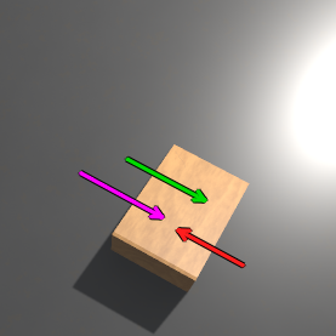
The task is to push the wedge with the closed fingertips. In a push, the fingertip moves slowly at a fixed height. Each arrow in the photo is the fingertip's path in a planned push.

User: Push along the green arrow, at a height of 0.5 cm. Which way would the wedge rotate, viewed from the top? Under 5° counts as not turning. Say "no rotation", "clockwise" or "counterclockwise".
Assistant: clockwise
